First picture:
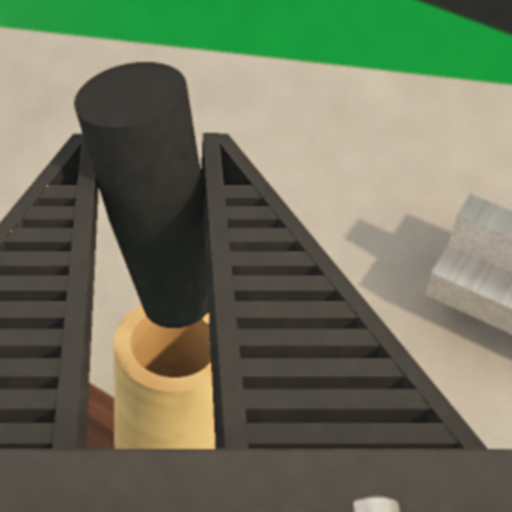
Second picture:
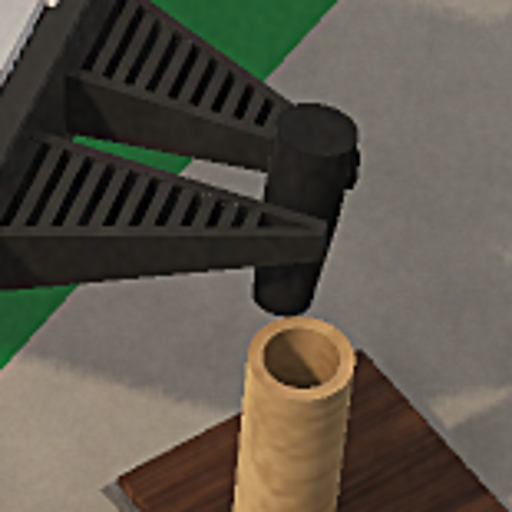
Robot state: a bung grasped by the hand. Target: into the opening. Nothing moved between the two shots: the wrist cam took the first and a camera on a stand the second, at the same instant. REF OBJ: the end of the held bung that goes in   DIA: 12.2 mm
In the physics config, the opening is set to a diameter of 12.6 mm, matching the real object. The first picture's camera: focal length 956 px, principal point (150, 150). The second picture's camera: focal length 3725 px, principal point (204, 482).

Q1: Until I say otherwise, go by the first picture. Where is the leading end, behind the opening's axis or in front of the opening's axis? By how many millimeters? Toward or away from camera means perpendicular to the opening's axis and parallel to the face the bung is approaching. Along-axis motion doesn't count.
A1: In front, 4 mm
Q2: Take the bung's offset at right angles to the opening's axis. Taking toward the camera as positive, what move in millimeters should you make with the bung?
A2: -4 mm
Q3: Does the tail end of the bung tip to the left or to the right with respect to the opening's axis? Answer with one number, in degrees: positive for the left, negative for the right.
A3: +11
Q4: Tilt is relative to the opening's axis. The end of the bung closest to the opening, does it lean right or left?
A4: It leans right.
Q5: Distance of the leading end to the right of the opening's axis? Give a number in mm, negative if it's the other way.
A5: 0
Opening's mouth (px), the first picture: (173, 342)
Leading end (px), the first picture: (178, 301)
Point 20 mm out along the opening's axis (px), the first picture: (178, 243)
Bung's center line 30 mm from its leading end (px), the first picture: (136, 119)
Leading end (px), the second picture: (282, 297)
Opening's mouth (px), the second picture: (301, 358)
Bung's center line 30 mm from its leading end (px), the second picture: (313, 147)
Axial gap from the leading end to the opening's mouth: 13 mm
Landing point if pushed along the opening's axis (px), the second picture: (276, 351)
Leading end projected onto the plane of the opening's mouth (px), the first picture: (175, 365)
